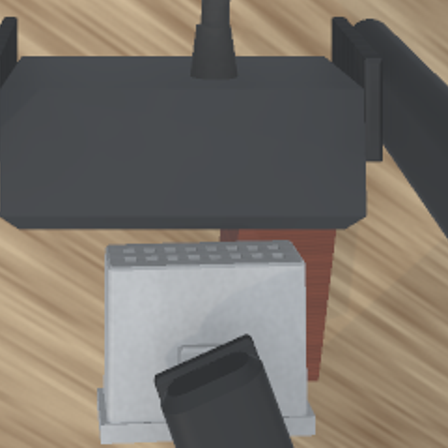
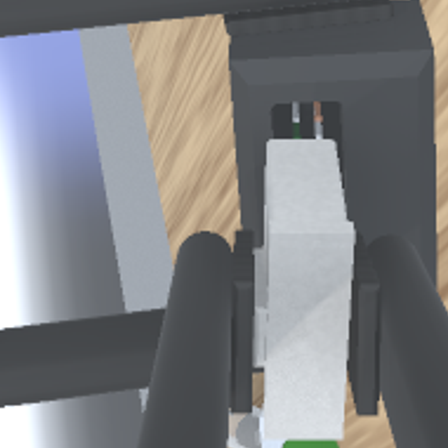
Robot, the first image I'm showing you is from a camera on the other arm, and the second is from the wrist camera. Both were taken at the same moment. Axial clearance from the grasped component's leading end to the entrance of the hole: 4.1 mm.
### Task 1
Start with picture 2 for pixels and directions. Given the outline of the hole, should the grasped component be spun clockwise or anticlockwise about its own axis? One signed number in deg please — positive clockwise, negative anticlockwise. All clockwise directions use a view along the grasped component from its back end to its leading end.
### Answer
-5

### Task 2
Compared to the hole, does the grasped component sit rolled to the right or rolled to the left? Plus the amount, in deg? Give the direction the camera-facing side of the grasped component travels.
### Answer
5° right

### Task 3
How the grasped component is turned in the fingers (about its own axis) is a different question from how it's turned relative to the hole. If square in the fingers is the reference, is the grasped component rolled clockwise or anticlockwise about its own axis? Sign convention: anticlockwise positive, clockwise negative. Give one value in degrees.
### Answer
0

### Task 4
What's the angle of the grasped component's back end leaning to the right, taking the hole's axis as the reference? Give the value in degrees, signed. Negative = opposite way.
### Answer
1

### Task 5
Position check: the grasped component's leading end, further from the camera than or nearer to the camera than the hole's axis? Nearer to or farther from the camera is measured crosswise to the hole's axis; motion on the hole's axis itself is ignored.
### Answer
further

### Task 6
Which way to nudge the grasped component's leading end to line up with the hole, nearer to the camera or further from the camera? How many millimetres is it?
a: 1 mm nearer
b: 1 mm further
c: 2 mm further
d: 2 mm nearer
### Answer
d
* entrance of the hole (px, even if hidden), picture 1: [215, 212]
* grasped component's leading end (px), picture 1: [203, 253]
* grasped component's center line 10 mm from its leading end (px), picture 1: [203, 342]
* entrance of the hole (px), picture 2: [311, 193]
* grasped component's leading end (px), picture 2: [297, 227]
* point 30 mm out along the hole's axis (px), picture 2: [324, 377]
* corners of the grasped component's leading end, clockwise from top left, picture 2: [266, 137], [335, 137], [326, 313], [261, 312]
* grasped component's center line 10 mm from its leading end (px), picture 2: [302, 284]
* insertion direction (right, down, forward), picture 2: [0.00, -0.34, 0.94]
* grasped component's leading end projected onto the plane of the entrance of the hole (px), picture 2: [296, 206]
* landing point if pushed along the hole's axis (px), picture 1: [203, 217]
